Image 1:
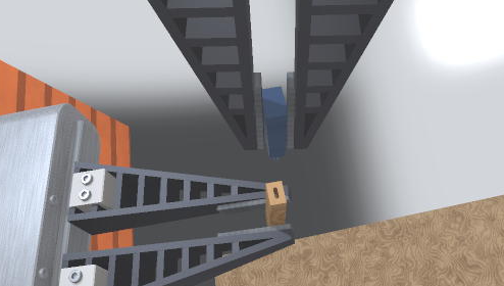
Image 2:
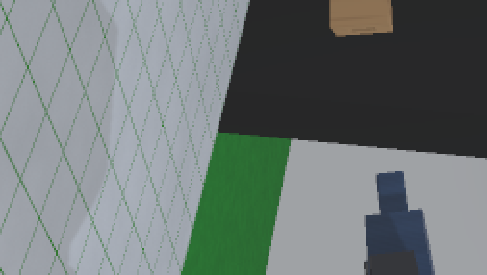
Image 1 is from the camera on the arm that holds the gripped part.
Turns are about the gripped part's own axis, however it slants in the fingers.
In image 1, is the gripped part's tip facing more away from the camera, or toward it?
Away
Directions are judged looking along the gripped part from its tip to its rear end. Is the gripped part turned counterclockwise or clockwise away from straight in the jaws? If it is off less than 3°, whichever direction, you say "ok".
Clockwise
